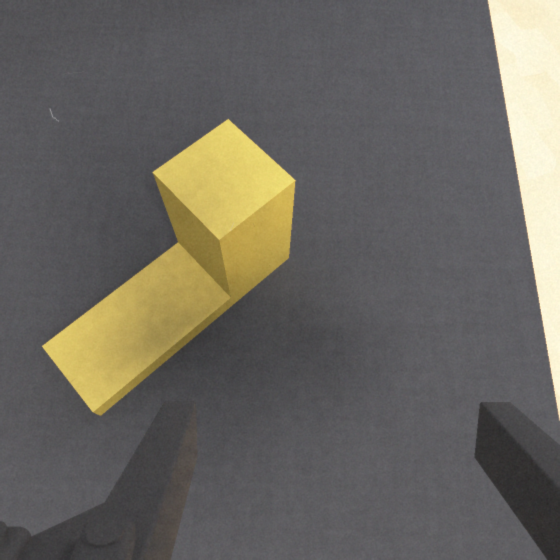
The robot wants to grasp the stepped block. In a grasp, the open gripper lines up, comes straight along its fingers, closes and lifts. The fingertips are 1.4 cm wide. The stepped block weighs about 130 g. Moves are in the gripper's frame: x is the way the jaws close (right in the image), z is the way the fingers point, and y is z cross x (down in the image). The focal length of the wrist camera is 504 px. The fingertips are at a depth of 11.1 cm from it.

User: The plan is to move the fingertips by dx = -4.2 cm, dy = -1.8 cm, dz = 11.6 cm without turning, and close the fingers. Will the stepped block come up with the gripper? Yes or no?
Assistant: No

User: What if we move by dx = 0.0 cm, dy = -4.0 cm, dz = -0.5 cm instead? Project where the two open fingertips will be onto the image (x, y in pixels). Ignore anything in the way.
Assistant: [188, 252] and [505, 254]

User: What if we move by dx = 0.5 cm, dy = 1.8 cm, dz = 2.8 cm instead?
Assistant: [229, 437] and [448, 437]

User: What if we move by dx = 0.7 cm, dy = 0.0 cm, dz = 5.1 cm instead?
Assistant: [241, 350] and [434, 350]

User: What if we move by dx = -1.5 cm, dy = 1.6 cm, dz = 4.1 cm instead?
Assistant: [167, 409] and [369, 409]
